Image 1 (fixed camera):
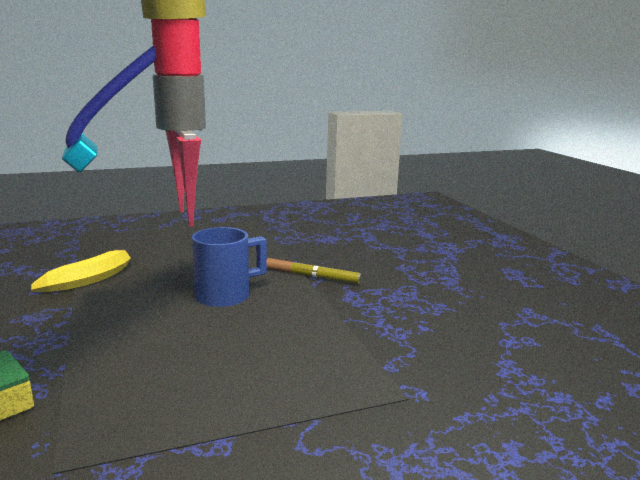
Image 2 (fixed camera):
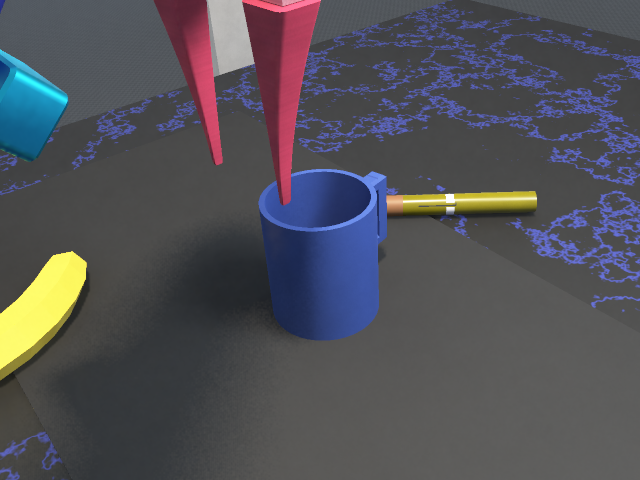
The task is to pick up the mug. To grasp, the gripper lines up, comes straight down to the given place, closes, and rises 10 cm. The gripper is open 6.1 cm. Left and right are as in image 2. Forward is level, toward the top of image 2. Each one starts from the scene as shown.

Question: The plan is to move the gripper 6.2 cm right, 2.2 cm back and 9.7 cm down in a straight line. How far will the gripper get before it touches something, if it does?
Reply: About 3.6 cm

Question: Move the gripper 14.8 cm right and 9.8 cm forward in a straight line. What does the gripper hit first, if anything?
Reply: Nothing

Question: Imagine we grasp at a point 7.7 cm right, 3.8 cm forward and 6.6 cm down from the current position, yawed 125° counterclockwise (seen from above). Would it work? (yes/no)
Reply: no

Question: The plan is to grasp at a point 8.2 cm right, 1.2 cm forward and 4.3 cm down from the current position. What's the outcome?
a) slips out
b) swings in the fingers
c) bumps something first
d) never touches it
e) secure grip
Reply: c

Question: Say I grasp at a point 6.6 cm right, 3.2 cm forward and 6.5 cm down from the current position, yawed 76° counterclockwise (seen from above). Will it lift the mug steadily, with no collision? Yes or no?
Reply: Yes

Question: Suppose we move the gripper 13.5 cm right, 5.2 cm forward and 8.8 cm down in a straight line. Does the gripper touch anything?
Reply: Yes.

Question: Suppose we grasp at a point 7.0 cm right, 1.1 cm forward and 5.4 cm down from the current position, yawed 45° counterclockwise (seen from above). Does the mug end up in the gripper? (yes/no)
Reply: yes

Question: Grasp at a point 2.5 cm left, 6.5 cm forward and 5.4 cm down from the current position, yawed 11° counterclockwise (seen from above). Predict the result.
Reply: The fingers miss it, and close on air.

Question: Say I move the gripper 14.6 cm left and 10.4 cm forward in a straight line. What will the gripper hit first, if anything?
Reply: Nothing

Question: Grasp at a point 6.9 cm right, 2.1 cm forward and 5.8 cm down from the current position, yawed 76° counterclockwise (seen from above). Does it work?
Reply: Yes.

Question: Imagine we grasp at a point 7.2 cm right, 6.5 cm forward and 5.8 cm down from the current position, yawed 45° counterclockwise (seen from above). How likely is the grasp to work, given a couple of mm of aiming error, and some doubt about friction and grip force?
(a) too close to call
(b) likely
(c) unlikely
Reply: a

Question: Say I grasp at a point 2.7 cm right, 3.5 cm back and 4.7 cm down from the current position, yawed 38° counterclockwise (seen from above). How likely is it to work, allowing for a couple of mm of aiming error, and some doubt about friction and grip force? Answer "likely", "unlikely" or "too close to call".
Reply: unlikely
